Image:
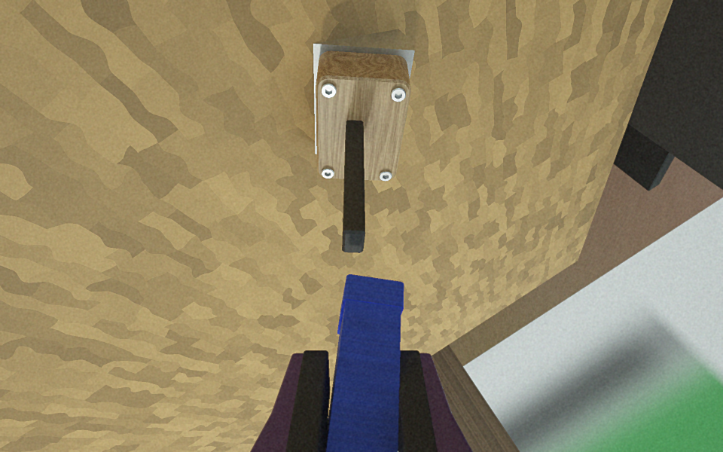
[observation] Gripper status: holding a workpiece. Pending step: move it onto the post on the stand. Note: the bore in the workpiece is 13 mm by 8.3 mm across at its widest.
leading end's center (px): x=370, y=297
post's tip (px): x=353, y=243
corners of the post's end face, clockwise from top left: x=345, y=233, x=363, y=234, x=360, y=253, x=344, y=252
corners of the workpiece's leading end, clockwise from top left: x=346, y=272, x=404, y=281, x=391, y=318, x=340, y=310
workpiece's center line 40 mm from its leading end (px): x=359, y=427
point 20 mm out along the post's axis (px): x=353, y=293
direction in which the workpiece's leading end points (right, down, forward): [0.09, -0.74, 0.67]
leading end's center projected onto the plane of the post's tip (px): x=369, y=249
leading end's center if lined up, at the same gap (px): x=353, y=291

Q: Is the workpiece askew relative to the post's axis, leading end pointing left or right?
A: right

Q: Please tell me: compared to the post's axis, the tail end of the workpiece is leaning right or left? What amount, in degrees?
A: left, 5 degrees

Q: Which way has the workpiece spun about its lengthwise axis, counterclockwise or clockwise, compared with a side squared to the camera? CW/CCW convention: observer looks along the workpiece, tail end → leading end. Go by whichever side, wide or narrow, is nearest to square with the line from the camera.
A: clockwise

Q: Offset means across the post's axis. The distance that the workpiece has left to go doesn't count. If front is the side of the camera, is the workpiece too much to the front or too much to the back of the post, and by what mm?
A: Too much to the back, 3.6 mm.

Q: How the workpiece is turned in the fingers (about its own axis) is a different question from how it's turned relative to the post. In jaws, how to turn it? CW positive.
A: -7°

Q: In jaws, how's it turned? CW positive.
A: +7°
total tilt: 6 degrees
